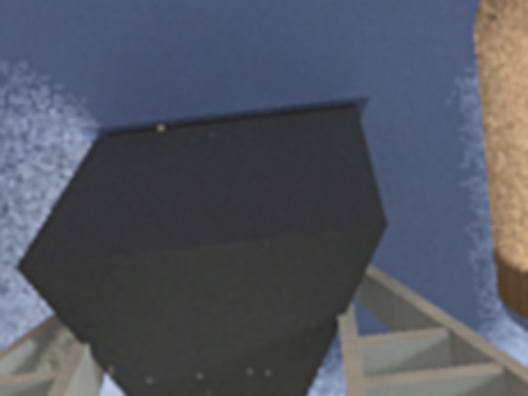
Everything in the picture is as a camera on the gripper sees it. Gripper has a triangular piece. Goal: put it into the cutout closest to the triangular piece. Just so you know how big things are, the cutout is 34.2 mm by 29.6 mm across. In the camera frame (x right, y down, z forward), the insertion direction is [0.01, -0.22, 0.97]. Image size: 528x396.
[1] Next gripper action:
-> It's lined up and straight, so guide it straight in.

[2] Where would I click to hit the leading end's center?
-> (235, 194)

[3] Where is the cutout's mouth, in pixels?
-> (236, 193)

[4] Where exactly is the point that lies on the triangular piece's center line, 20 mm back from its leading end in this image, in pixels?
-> (227, 253)

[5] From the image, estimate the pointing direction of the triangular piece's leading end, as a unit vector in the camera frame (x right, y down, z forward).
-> [0.01, -0.21, 0.98]

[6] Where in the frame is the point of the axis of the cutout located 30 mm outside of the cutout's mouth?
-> (221, 291)

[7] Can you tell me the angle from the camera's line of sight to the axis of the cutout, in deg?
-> 20

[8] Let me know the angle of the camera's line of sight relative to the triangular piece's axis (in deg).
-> 19

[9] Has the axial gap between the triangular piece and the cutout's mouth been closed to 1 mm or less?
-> Yes

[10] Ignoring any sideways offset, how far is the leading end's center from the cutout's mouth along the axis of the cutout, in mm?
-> 0.4 mm

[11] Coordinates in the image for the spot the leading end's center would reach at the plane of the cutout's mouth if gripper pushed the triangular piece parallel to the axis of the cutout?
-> (235, 193)

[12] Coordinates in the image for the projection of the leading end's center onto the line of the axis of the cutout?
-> (235, 194)

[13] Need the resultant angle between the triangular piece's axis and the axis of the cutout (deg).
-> 1
